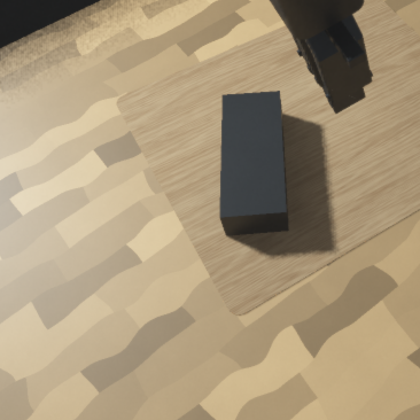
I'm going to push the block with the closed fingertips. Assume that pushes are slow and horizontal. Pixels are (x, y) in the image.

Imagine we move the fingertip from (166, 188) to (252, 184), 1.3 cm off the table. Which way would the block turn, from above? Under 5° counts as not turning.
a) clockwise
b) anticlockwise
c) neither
b
